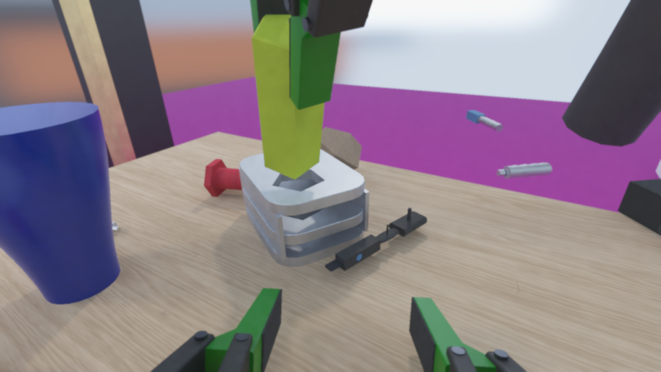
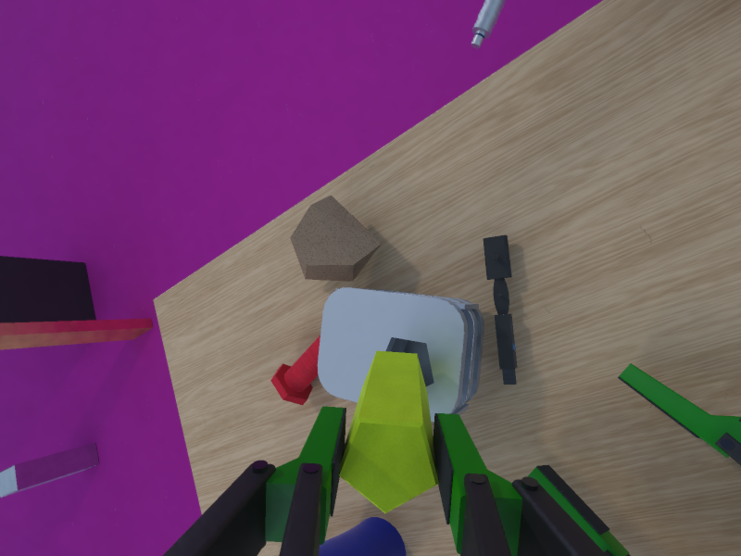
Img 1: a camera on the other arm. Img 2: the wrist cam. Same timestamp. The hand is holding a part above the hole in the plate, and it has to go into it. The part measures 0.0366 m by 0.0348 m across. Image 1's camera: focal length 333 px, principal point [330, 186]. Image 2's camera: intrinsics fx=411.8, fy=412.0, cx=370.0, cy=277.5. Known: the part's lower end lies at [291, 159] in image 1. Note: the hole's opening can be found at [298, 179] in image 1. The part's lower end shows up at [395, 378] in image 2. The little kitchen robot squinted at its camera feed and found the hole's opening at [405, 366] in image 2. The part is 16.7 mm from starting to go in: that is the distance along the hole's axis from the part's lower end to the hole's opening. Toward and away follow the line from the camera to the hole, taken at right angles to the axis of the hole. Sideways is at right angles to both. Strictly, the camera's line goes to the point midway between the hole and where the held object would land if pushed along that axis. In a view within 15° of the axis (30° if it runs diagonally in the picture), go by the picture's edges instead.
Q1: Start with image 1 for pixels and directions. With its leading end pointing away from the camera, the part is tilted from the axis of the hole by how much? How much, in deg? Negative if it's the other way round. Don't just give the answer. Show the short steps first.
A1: If it were straight, the part would be seen about 69° from end-on
It's seen about 44° from end-on
Its back end leans 69 - 44 = 25° closer to the camera, so its leading end points farther from the camera
Final answer: +25
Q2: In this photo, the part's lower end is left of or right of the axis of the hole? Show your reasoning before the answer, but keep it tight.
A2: Leading end at [291, 159], hole at [298, 179]
Gap along the axis ≈ 16.7 mm
Pushed straight in, it lands at [293, 181]
Its miss has a component of 5.2 px left
Scale that way ≈ 1.42 px/mm
Offset = 5.2 / 1.42 = 3.7 mm
Final answer: left
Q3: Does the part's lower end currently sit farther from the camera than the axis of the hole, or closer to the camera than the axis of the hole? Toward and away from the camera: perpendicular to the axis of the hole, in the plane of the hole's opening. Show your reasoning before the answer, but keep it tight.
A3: Image 1: leading end at [291, 159], hole at [298, 179]
Image 2: leading end at [395, 378], hole at [405, 366]
Let g be the gap along the axis, d the offset away from image 1's camera, and s the offset to the right in image 1
s ≈ -3.6 mm
In image 1 it looks 14.0 mm out along the axis: 0.91 g + 0.42 d = 14.0
In image 2 it looks 4.6 mm across the axis (down is positive): -0.75 d - 0.66 s = 4.6
Solving: g = 16.8 mm, d = -3.0 mm
Final answer: closer
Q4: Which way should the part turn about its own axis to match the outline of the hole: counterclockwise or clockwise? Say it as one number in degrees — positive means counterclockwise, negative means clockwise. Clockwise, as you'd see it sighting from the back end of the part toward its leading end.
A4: -1
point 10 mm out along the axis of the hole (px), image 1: [297, 166]
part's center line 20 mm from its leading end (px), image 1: [291, 137]
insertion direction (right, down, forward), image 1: [0.02, 0.90, 0.44]
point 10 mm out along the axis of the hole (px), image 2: [398, 368]
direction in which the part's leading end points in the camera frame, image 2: [0.09, -0.09, 0.99]
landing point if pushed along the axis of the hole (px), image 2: [407, 374]
